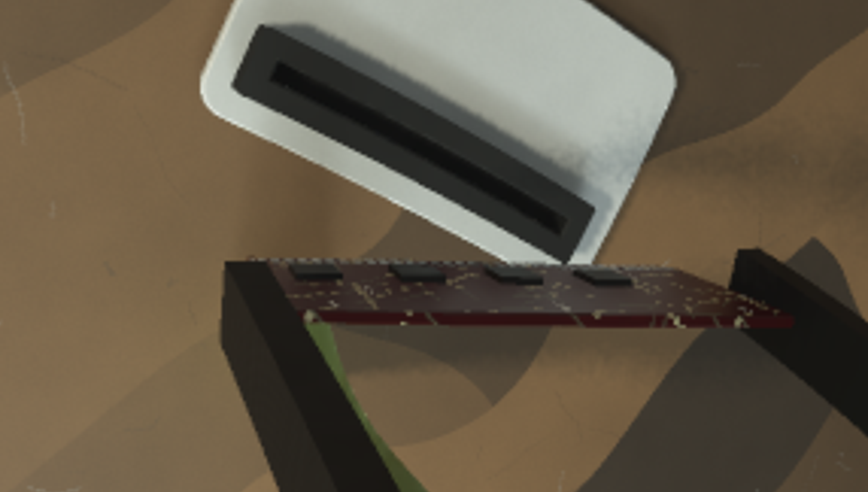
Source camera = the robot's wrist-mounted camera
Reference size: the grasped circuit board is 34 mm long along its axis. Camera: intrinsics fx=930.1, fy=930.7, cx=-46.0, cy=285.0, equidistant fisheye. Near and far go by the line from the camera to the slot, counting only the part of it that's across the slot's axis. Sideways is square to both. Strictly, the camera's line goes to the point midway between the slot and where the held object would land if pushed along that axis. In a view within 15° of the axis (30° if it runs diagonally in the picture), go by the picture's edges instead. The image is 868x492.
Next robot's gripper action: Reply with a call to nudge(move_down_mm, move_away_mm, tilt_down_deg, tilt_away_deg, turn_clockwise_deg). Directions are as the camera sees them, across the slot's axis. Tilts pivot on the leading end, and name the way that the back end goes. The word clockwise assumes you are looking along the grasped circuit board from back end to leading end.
nudge(-11.9, 5.8, 4, 10, 25)
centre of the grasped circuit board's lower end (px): (474,266)
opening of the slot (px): (433,152)
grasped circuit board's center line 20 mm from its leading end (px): (521,294)
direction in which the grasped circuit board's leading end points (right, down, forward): [0.23, -0.19, 0.95]
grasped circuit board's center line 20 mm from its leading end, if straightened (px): (532,317)
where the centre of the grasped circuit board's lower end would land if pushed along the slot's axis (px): (379,188)
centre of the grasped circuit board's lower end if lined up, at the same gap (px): (543,219)
